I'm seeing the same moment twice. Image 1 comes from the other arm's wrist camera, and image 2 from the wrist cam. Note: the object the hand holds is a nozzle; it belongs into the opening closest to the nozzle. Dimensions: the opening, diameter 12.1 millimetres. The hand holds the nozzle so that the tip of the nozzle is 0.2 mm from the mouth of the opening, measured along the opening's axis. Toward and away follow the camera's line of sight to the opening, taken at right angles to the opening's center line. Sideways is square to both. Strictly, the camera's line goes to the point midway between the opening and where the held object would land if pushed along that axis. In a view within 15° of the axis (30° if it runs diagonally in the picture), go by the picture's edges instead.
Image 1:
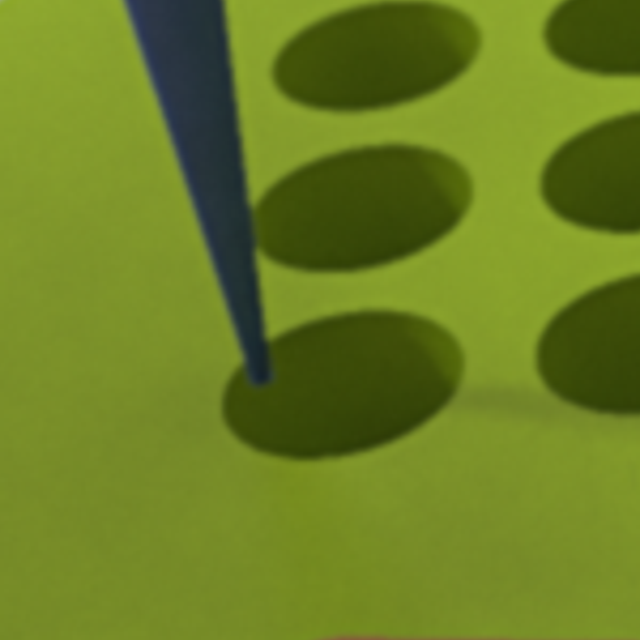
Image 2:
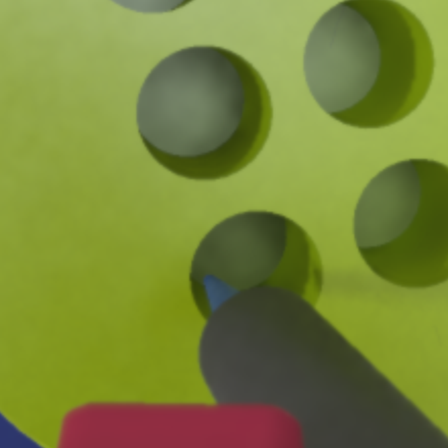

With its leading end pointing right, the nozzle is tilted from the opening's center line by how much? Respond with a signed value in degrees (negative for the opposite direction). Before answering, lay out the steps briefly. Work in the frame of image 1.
Leading end at [261, 378]
20 mm back along its center line: [186, 51]
If it were straight, that would be at [165, 45]
The difference has a component of 19.1 px right
At about 22.34 px/mm, that's 19.1 / 22.34 = 0.9 mm
Its back end leans asin(0.9 / 20) = 3° that way, so its leading end points left
So: -3
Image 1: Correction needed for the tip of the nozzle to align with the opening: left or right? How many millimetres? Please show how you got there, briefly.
Leading end at [261, 378], opening at [343, 382]
Gap along the axis ≈ 0.2 mm
Pushed straight in, it lands at [262, 381]
Its miss has a component of 78.3 px left
Scale that way ≈ 20.67 px/mm
Offset = 78.3 / 20.67 = 3.8 mm
So: Right, 3.8 mm
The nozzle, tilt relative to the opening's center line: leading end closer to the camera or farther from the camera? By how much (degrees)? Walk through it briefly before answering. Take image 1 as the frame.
Leading end at [261, 378]
20 mm back along its center line: [186, 51]
If it were straight, that would be at [165, 45]
The difference has a component of 10.1 px closer to the camera
At about 10.75 px/mm, that's 10.1 / 10.75 = 0.9 mm
Its back end leans asin(0.9 / 20) = 3° that way, so its leading end points farther from the camera
So: Farther, 3°
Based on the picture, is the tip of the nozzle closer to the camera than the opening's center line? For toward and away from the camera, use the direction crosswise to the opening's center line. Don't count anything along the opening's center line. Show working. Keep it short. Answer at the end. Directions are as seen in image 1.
Leading end at [261, 378], opening at [343, 382]
Gap along the axis ≈ 0.2 mm
Pushed straight in, it lands at [262, 381]
Its miss has a component of 22.7 px farther from the camera
Scale that way ≈ 11.63 px/mm
Offset = 22.7 / 11.63 = 2.0 mm
So: No
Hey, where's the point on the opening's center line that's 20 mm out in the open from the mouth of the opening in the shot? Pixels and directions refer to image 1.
[254, 49]
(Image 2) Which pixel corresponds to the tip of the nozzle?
[209, 280]
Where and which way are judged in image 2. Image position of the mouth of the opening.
[257, 276]
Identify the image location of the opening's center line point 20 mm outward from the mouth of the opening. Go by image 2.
[281, 314]
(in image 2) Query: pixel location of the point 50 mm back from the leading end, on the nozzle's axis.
[316, 418]
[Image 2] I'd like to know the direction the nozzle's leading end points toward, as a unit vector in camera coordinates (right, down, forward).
[-0.27, -0.11, 0.96]
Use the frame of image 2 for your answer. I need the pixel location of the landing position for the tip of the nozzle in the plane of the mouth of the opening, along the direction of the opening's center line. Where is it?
[209, 280]
